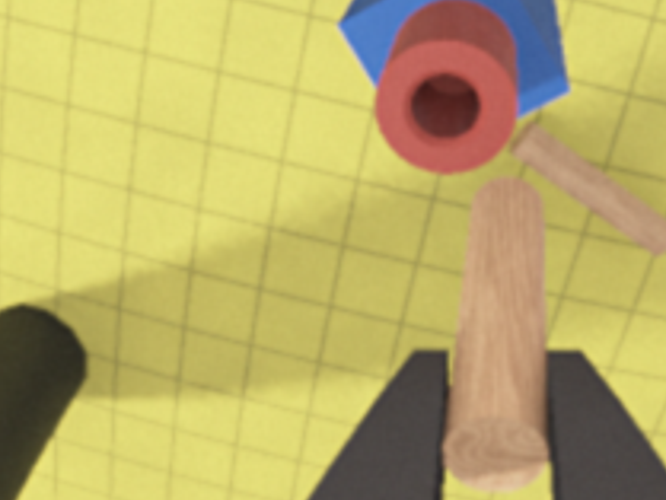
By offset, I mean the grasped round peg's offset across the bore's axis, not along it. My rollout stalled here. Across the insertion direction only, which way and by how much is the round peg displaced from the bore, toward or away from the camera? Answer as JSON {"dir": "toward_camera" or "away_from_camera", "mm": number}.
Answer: {"dir": "away_from_camera", "mm": 14.6}
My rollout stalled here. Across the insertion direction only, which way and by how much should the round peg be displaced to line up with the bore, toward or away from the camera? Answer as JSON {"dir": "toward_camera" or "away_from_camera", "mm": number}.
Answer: {"dir": "toward_camera", "mm": 14.6}
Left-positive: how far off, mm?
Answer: -15.1 mm
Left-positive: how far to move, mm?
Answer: 15.1 mm
